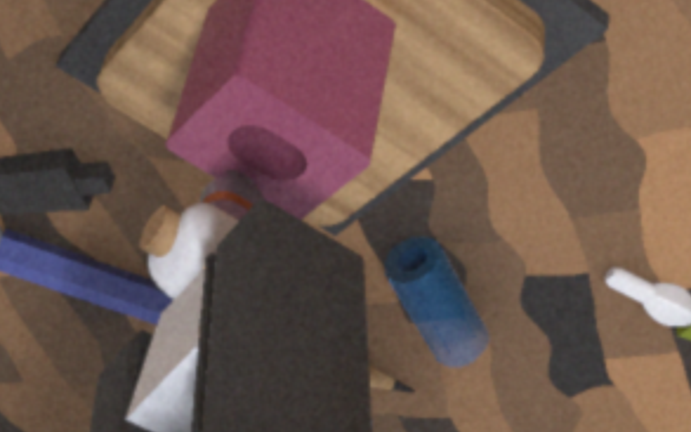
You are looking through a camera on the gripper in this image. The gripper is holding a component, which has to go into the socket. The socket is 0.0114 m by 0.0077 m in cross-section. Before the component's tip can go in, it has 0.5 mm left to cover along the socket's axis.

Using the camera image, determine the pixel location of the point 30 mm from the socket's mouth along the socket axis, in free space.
[222, 335]
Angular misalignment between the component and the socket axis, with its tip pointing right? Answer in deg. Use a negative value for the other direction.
-7
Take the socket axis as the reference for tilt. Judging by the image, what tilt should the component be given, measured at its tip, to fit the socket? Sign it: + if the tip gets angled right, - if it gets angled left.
7°
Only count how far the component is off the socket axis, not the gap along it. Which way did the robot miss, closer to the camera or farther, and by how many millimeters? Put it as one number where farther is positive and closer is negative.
+6.3 mm
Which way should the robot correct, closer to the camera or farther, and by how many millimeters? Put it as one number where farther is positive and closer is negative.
-6.3 mm
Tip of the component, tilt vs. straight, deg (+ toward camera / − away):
-13°
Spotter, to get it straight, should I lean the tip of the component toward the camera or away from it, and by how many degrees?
Toward the camera, 13°
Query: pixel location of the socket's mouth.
[267, 153]
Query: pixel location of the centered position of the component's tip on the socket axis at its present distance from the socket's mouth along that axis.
[266, 156]
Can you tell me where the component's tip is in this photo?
[237, 182]
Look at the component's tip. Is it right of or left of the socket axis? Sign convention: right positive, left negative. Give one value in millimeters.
-2.9
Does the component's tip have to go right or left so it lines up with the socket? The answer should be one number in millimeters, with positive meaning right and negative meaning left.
2.9
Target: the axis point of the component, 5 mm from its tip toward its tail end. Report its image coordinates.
[236, 204]
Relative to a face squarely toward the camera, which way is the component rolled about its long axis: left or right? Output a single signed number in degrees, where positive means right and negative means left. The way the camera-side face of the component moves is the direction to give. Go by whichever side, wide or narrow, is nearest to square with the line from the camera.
32
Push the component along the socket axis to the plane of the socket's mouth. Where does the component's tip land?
[238, 179]
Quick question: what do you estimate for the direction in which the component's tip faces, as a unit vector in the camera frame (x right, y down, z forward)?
[0.00, -0.67, 0.74]
